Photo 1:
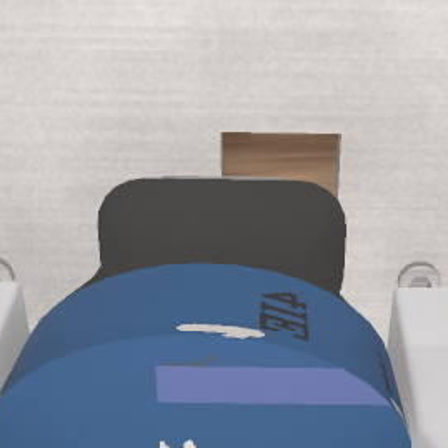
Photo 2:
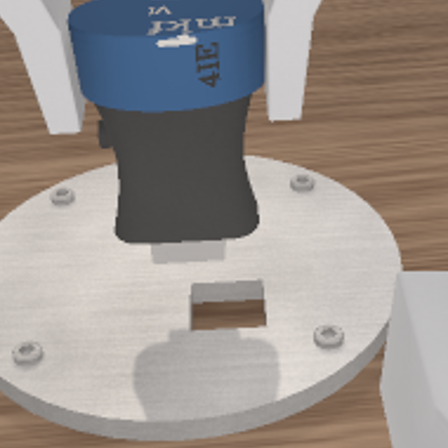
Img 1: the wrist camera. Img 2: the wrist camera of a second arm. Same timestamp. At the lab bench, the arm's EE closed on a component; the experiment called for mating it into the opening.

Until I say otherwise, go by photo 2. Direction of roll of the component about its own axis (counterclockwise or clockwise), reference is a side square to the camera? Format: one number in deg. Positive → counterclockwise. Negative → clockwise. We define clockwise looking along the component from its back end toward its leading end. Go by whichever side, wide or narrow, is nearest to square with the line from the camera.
-4
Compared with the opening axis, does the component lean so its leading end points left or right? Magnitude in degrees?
0°
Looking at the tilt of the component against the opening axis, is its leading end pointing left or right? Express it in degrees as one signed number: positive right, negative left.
0
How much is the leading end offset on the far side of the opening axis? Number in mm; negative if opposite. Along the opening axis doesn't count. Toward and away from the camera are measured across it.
0.8
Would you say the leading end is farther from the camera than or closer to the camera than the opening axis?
farther
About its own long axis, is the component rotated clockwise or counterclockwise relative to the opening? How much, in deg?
0°
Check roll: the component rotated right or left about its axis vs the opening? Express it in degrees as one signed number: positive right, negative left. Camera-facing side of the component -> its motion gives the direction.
0
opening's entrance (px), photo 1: (279, 190)
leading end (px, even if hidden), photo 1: (224, 231)
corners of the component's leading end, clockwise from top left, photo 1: (166, 176), (281, 178), (279, 283), (171, 281)
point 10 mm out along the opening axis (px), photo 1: (280, 215)
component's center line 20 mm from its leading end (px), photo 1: (216, 299)
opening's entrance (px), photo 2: (227, 304)
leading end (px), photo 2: (189, 242)
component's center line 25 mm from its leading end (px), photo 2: (178, 137)
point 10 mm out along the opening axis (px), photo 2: (225, 269)
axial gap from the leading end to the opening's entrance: 17.3 mm
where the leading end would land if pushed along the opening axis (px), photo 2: (195, 304)
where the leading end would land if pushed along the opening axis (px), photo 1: (229, 186)
